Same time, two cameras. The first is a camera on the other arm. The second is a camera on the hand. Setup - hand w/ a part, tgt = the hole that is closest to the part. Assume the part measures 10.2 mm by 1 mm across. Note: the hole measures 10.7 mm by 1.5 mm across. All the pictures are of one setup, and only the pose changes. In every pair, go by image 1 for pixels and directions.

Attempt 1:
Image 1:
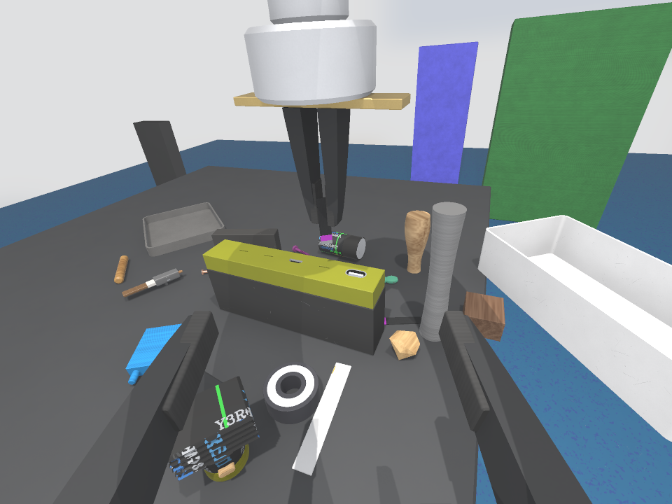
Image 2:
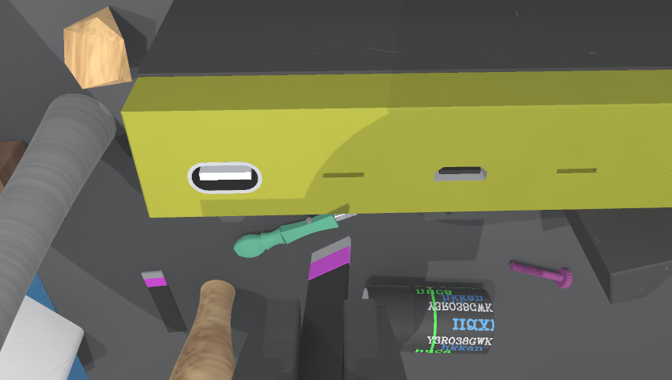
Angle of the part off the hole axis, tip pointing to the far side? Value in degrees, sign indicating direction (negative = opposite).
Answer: +10

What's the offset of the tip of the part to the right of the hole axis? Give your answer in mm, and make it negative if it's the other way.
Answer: +4.2

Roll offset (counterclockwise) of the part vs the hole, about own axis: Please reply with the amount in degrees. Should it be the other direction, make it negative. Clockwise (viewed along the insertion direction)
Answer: +31

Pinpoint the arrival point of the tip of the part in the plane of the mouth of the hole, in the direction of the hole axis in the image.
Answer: [328, 266]

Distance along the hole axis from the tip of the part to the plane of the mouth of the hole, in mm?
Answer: 25.0 mm

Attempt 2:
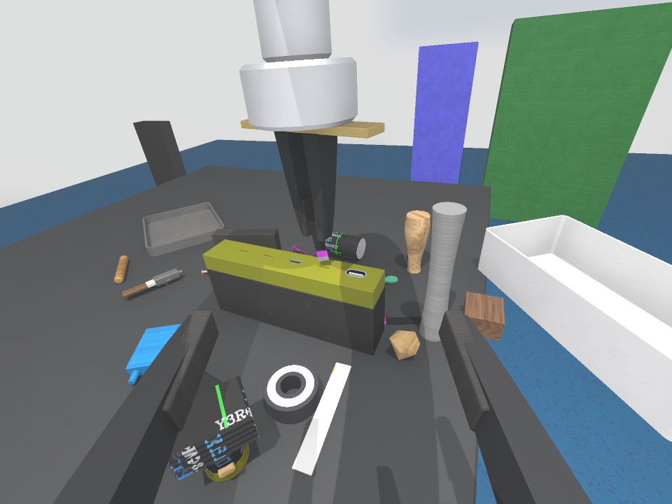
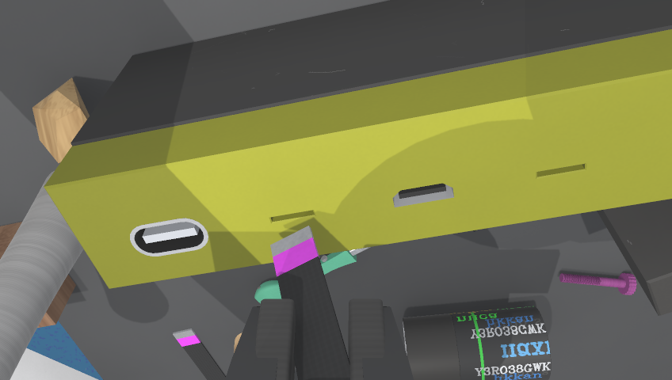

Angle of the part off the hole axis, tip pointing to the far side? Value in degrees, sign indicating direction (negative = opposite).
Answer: -11

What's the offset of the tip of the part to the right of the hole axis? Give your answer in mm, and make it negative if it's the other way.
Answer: +0.1

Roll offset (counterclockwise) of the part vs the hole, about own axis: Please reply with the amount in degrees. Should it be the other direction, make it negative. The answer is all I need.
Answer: +13

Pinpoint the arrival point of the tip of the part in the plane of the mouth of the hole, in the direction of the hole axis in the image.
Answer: [324, 266]

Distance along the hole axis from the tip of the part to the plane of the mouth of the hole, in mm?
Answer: 7.2 mm
